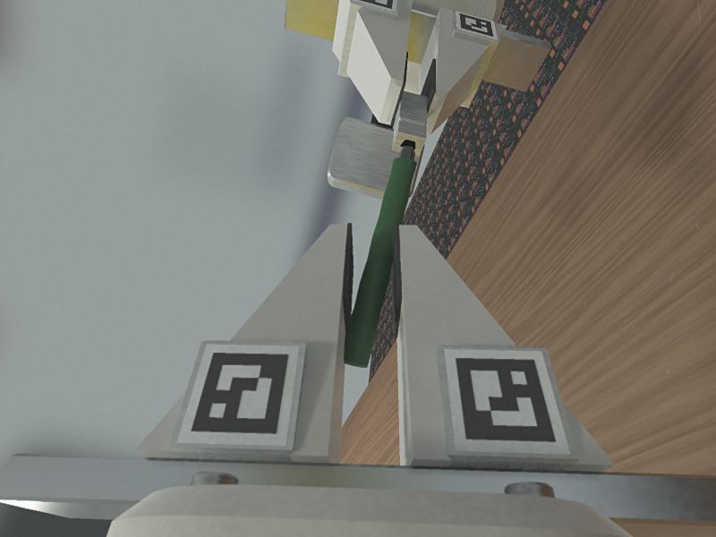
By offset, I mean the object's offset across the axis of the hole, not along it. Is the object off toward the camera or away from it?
toward
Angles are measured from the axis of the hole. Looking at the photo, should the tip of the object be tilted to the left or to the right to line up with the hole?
To the left.
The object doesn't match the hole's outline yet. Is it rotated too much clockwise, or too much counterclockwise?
It's rotated too much counterclockwise.
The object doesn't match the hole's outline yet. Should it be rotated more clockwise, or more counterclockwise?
It should be rotated more clockwise.
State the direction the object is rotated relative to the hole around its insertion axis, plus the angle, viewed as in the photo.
counterclockwise, 13°
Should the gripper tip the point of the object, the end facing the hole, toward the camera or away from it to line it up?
Away from it
